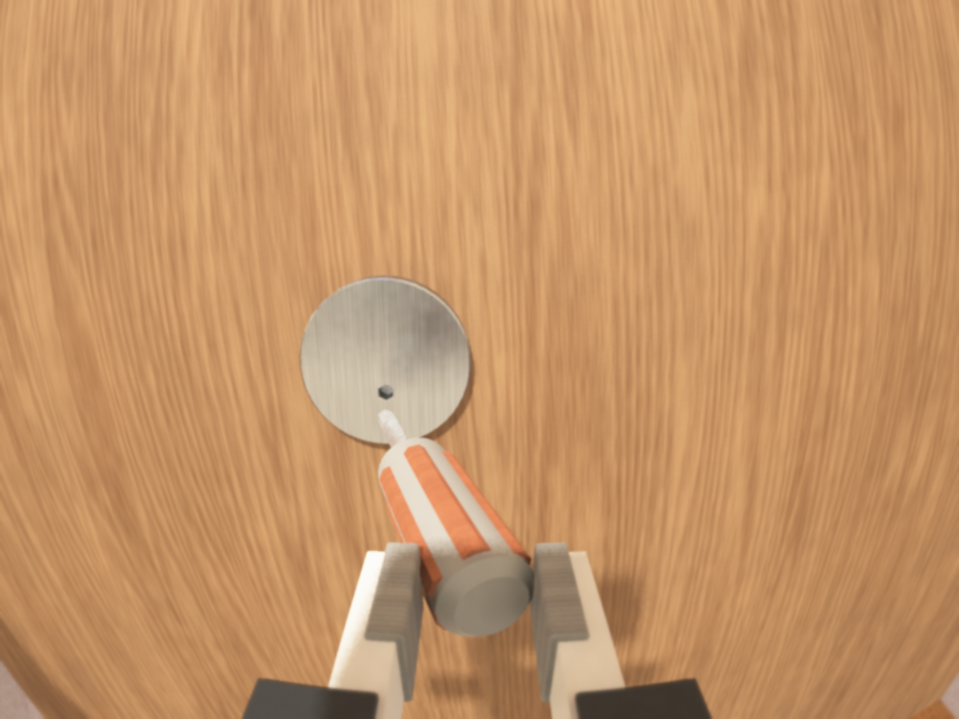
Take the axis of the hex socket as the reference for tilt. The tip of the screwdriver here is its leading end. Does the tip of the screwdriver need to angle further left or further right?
Further right
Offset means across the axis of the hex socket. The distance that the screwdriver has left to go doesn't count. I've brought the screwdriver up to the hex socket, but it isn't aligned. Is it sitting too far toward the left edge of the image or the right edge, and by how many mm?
The right edge, 2.6 mm
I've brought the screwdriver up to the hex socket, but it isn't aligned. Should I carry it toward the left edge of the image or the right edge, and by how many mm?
The left edge, 2.6 mm
